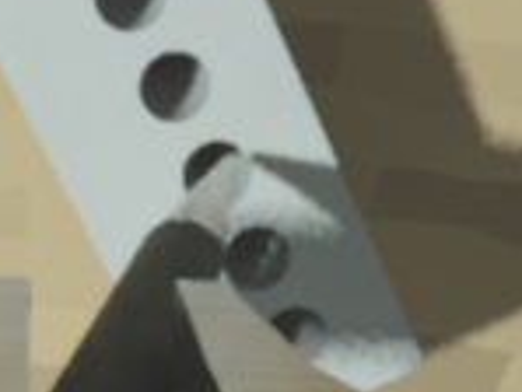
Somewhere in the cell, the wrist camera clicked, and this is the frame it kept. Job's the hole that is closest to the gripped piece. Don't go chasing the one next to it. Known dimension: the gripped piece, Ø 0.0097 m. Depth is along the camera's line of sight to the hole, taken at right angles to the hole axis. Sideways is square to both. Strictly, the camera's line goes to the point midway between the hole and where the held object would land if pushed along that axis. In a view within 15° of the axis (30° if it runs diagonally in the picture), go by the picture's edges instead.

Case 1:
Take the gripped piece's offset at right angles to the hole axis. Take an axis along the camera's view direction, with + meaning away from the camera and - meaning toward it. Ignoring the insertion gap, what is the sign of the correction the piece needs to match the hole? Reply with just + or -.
+

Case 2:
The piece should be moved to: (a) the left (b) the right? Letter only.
a

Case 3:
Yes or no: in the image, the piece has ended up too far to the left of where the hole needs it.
No

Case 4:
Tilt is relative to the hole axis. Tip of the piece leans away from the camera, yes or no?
Yes

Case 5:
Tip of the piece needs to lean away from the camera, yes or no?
No

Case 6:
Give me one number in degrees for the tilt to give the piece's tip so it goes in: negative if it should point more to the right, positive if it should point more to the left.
+11°

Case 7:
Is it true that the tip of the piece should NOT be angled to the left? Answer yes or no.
no
